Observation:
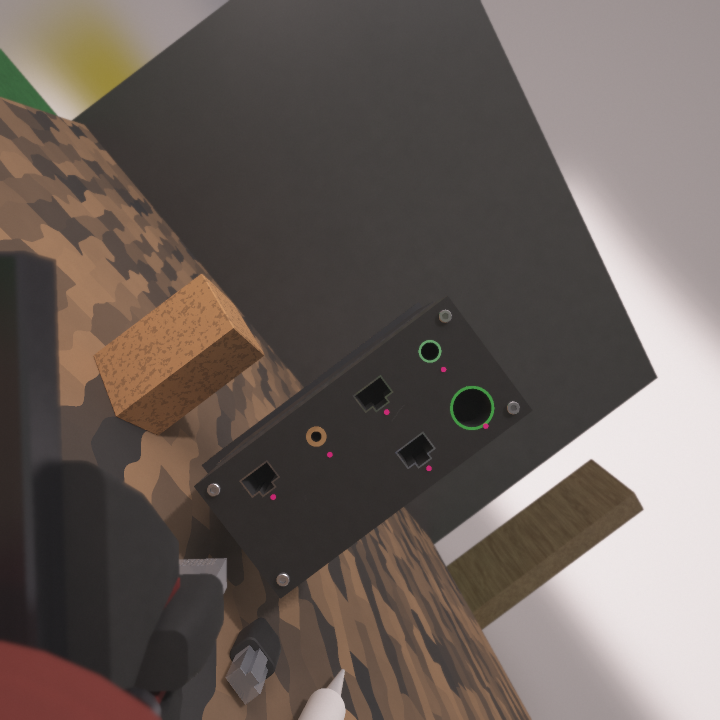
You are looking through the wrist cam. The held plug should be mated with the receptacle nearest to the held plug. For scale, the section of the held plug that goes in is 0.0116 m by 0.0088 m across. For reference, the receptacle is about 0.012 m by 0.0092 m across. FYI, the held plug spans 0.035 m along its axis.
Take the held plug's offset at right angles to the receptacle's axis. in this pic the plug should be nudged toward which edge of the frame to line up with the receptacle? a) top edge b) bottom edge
a
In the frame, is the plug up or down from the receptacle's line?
It's down from the line in the frame.
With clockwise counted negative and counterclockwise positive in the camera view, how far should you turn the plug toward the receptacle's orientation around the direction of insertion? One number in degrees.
+36°
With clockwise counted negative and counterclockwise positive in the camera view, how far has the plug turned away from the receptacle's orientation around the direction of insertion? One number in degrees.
-36°
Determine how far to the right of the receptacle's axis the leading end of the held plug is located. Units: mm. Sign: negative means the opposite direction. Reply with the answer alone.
0.9
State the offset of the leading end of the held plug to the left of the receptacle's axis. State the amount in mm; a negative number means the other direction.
-0.9
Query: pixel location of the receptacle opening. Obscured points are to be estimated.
[259, 479]
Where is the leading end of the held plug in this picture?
[200, 573]
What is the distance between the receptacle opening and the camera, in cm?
21.1 cm
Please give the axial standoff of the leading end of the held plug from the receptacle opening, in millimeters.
81.2
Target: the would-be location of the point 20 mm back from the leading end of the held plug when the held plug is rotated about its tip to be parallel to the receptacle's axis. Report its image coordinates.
[170, 618]
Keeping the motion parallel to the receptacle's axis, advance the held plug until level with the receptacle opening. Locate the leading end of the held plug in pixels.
[261, 480]
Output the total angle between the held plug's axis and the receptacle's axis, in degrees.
2
